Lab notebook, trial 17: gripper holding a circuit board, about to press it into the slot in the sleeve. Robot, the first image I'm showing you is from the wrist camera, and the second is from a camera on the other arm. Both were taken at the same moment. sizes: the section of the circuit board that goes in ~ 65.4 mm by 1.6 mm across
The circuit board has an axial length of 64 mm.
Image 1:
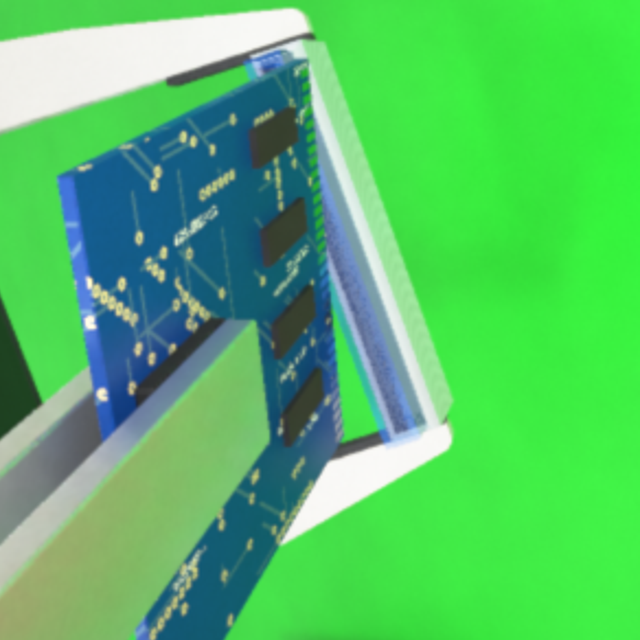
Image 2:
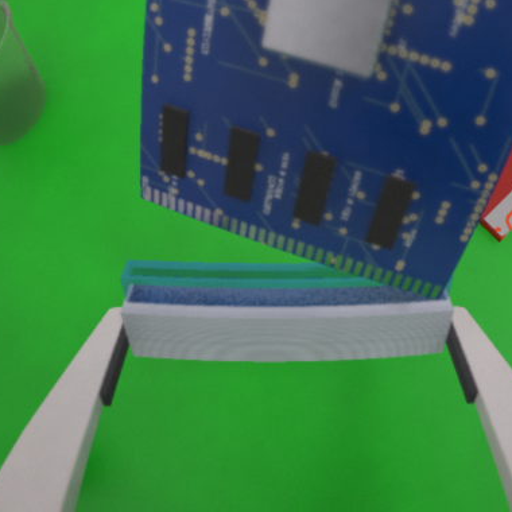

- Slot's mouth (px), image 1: (333, 254)
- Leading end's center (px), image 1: (322, 256)
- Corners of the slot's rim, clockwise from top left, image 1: (257, 69), (272, 64), (407, 431), (392, 436)
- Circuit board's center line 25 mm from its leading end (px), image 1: (263, 321)
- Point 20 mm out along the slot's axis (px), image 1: (297, 278)
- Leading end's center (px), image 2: (283, 249)
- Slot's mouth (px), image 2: (287, 272)
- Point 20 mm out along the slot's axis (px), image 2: (286, 190)
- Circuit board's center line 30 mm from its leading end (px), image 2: (311, 119)
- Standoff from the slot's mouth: 6.2 mm
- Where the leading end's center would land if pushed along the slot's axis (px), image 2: (283, 272)
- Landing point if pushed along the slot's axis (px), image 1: (333, 250)
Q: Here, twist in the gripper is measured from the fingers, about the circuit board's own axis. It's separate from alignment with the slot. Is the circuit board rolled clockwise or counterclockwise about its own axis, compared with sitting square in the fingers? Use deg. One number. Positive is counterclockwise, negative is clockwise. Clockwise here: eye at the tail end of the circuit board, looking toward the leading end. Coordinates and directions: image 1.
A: 0
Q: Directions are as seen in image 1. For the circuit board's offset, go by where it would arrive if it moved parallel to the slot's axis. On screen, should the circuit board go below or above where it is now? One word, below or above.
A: below
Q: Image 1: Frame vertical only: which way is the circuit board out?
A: Toward the top
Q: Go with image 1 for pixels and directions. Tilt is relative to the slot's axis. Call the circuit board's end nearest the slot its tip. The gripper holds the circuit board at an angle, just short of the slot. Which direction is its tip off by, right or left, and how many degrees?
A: Right, 3 degrees
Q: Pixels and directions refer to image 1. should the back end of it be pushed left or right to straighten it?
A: right
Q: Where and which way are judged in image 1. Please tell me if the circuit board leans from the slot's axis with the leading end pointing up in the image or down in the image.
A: Up
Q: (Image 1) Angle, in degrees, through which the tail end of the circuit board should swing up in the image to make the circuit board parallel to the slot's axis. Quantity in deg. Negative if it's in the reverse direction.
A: 11
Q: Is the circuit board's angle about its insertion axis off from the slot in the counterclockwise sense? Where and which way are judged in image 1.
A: No.
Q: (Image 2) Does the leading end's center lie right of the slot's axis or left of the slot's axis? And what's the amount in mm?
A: Left, 0.7 mm
